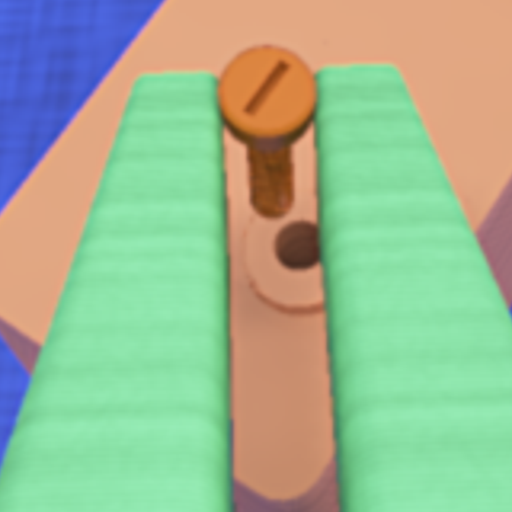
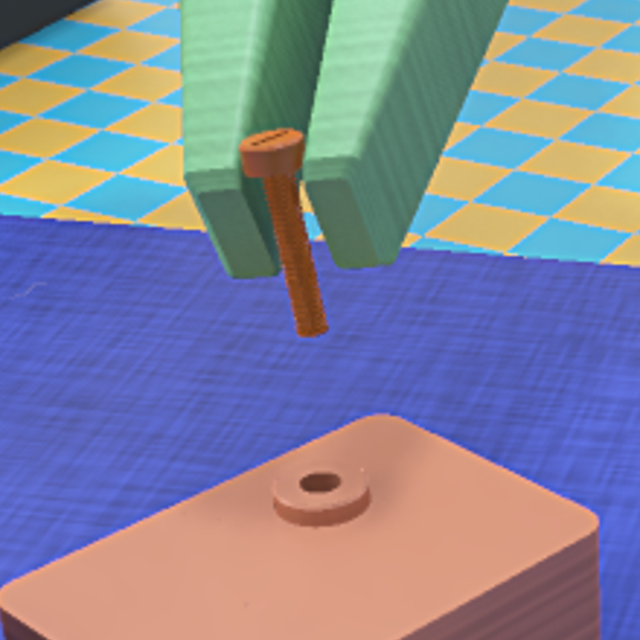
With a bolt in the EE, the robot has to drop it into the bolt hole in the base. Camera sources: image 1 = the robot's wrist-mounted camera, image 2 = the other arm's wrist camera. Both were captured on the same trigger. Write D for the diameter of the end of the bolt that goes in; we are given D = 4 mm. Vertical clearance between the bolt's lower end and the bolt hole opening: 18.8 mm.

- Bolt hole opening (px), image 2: [320, 482]
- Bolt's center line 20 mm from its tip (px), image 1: [267, 108]
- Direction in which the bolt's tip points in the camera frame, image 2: [0.14, 0.88, 0.46]
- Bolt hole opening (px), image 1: [300, 245]
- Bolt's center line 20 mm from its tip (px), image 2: [277, 171]
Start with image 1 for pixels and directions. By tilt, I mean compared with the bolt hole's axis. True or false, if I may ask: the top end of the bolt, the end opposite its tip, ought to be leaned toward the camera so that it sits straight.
False
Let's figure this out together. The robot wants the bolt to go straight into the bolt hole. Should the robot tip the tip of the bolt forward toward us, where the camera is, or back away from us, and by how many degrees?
Forward toward us, 7 degrees.
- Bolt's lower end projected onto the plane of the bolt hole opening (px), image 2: [326, 467]
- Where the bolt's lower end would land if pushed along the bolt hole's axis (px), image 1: [303, 283]
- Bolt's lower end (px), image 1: [272, 199]
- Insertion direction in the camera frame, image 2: [0.01, 0.84, 0.55]
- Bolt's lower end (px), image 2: [313, 332]
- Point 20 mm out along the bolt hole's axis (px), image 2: [305, 337]
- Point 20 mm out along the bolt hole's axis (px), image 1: [266, 152]
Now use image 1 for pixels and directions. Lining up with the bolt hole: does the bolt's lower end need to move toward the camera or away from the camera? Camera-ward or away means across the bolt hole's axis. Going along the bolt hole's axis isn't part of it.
Away
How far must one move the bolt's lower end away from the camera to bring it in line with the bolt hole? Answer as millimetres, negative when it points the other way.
+3.7
